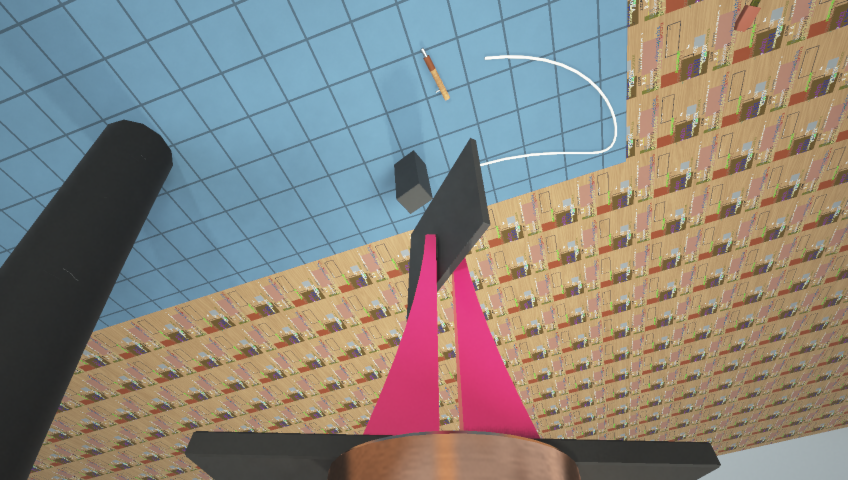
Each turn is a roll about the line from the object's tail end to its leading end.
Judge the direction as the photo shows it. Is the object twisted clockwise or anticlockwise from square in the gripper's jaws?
Clockwise
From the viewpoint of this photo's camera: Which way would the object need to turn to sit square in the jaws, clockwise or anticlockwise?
Anticlockwise
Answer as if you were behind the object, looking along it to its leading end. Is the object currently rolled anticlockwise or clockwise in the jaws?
Clockwise
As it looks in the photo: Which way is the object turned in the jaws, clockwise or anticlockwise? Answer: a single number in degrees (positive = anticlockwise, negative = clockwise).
-23
